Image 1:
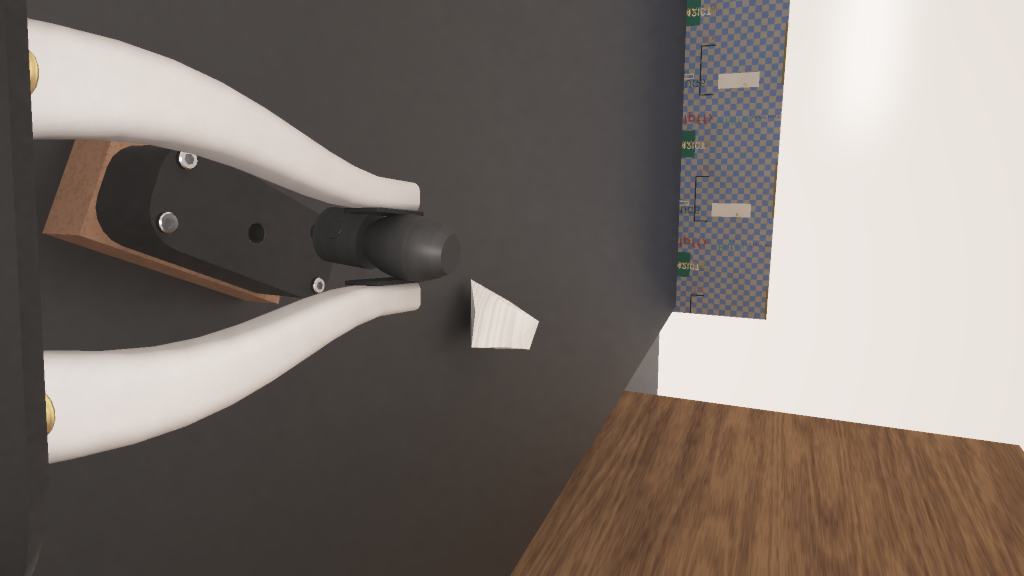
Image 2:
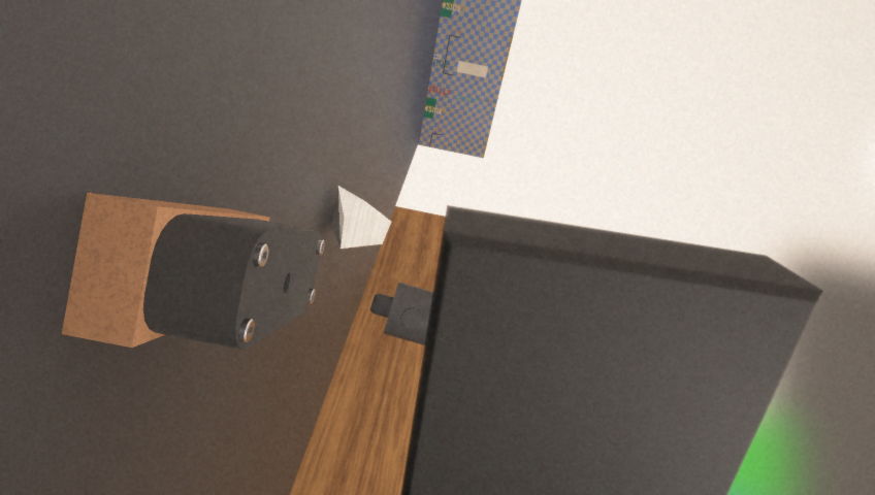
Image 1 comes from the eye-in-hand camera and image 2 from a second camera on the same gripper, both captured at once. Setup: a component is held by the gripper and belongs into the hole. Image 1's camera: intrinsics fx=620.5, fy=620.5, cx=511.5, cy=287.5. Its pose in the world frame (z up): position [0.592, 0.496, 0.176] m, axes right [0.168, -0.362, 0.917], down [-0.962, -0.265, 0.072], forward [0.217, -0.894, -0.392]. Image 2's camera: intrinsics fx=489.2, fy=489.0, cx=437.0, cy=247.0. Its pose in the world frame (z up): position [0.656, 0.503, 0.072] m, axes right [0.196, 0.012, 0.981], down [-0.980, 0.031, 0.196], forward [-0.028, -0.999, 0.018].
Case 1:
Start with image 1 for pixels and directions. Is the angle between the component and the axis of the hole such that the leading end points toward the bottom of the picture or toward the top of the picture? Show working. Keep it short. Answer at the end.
Leading end at (316, 231)
30 mm back along its center line: (409, 247)
If it were straight, that would be at (410, 236)
The difference has a component of 11.3 px toward the bottom of the picture
At about 3.96 px/mm, that's 11.3 / 3.96 = 2.9 mm
Its back end leans asin(2.9 / 30) = 6° that way, so its leading end points toward the top of the picture
So: up

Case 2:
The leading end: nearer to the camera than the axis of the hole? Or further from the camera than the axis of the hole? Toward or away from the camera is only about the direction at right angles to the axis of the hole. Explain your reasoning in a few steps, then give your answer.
Image 1: leading end at (316, 231), hole at (257, 233)
Image 2: leading end at (372, 302), hole at (287, 283)
Let g be the gap along the axis, d the offset away from image 1's camera, and s the offset downward in image 1
s ≈ -1.3 mm
In image 1 it looks 14.8 mm out along the axis: 0.7 g + 0.71 d = 14.8
In image 2 it looks 23.2 mm out along the axis: 0.97 g + 0.23 d + 0.12 s = 23.2
Solving: g = 25.0 mm, d = -3.8 mm
So: nearer

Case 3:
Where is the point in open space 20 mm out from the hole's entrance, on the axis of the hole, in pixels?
(311, 236)

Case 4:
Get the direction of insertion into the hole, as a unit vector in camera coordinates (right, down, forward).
[-0.92, -0.07, 0.39]

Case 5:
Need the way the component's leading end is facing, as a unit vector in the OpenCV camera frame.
[-0.91, -0.17, 0.38]

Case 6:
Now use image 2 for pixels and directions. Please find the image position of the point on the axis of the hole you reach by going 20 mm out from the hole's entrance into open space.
(356, 297)

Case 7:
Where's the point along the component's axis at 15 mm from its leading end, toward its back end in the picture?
(424, 317)

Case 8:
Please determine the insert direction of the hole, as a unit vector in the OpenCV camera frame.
[-0.98, -0.20, -0.02]

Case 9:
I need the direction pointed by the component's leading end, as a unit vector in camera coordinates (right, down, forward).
[-0.96, -0.28, -0.05]

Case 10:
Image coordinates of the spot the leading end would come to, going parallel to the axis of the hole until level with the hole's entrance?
(283, 284)

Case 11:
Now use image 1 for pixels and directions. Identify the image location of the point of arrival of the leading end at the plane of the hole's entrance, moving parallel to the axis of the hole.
(247, 228)

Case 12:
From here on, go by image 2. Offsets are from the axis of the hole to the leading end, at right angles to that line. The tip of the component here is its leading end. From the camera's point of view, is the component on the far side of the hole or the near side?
The near side
